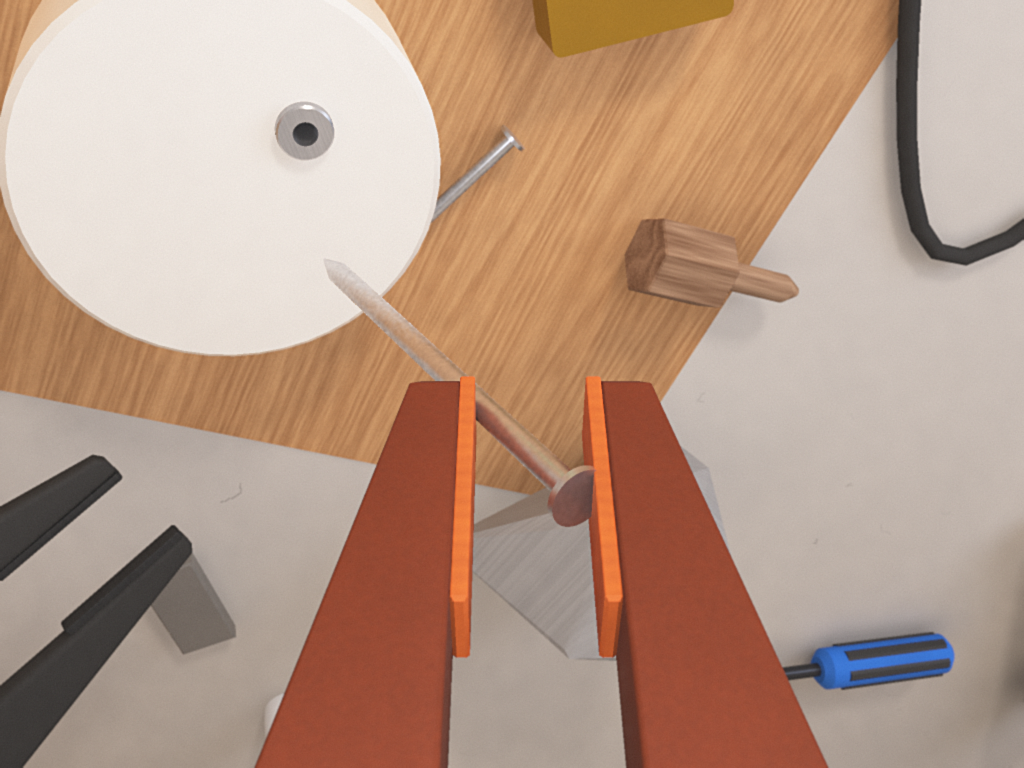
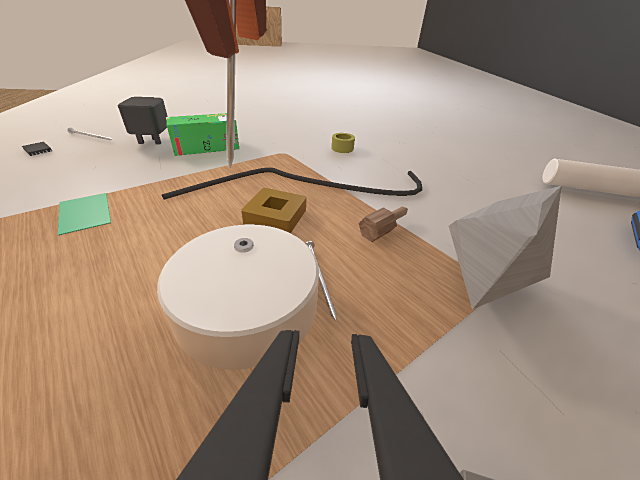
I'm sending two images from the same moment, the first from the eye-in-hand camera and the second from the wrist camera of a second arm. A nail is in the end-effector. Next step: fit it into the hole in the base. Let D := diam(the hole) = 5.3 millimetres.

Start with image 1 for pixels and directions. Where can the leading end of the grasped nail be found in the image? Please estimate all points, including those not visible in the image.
[324, 259]
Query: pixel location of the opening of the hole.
[305, 134]
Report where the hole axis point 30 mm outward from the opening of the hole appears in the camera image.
[322, 201]
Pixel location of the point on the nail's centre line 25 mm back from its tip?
[391, 322]
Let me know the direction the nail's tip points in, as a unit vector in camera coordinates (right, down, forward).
[-0.53, -0.47, 0.71]
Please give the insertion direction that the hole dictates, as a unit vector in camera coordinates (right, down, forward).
[-0.25, -0.60, 0.76]
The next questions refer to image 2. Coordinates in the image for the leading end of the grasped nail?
[230, 168]
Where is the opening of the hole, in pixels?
[243, 243]
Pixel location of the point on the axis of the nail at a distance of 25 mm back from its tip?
[230, 115]
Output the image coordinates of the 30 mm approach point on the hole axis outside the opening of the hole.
[237, 201]
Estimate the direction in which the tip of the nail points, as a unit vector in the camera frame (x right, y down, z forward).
[-0.12, 0.92, 0.37]
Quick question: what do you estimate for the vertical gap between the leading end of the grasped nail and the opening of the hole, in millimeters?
50.9
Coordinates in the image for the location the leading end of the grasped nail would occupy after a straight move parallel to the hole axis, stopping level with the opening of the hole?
[241, 245]
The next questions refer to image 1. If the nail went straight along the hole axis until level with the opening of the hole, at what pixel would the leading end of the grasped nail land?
[295, 135]
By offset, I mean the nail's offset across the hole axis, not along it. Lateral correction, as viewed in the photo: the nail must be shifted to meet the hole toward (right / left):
Right
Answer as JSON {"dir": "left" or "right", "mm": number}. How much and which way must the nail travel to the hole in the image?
{"dir": "right", "mm": 2.0}
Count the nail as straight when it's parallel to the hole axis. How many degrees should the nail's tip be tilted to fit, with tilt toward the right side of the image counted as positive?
17.9°
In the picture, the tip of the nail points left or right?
left
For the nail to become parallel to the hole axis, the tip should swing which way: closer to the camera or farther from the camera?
closer
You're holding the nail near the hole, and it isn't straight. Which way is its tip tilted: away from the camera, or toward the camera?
away
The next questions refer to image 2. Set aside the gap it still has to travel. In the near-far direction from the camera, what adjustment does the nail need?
Move it farther from the camera.
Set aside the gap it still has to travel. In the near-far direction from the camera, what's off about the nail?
It's too near the camera.
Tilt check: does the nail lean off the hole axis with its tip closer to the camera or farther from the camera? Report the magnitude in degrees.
15.8° closer
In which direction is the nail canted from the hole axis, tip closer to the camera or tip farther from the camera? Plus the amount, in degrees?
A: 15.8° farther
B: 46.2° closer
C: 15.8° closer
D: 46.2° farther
C
